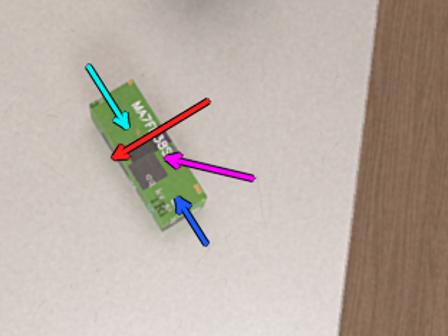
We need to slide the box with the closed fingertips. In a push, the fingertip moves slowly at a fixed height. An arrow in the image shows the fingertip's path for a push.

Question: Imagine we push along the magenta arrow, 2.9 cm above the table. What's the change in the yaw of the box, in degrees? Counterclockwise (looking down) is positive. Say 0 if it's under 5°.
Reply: -17
